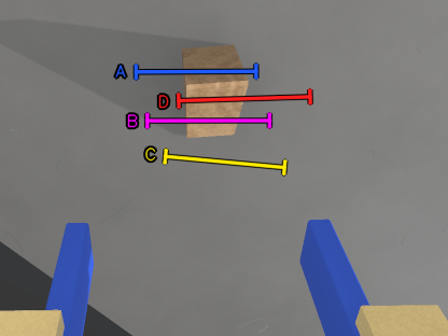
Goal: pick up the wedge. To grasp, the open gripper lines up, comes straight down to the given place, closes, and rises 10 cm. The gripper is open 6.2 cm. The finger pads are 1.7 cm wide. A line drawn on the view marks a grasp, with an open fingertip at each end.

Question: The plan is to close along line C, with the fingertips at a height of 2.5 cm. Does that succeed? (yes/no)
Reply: no
